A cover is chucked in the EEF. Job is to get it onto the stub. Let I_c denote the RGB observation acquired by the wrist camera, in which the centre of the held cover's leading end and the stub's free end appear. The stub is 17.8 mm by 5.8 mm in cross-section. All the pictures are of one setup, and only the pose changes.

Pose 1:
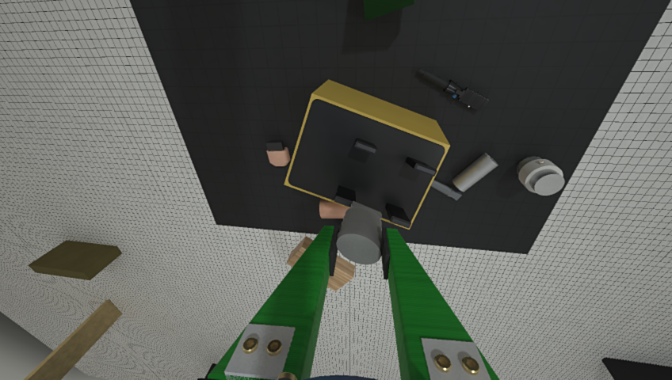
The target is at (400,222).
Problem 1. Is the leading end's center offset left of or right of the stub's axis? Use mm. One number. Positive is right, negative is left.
-27

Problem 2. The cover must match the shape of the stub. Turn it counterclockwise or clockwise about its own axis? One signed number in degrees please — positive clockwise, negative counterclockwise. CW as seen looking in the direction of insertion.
-1
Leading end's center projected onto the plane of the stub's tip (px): (364,211)
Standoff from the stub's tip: 4 mm

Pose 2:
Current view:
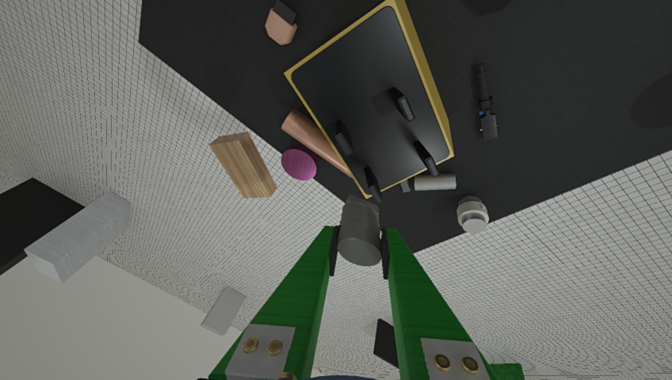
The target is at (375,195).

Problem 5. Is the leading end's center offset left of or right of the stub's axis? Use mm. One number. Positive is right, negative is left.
-14

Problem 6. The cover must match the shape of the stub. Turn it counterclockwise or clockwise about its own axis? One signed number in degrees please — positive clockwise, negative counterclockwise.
37
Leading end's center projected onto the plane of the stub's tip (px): (360,204)
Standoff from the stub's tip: 3 mm

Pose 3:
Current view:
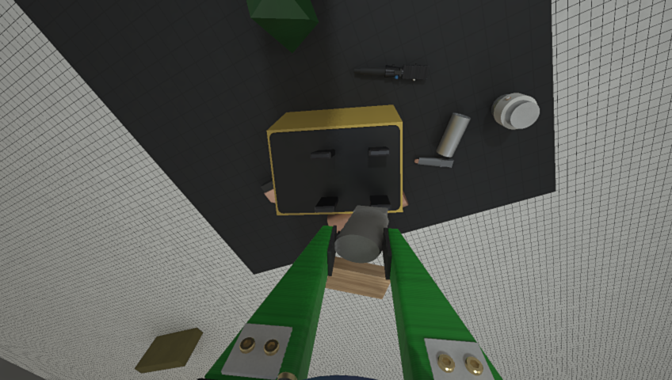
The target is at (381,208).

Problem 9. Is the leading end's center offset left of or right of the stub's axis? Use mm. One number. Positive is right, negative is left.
-8

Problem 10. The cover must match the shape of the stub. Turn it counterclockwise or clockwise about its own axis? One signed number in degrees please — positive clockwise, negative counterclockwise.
-4
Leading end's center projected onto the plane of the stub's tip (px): (371,208)

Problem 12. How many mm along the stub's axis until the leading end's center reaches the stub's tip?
Can't tell exactly at this size: probably 8 to 30 mm. A closer look would settle it.
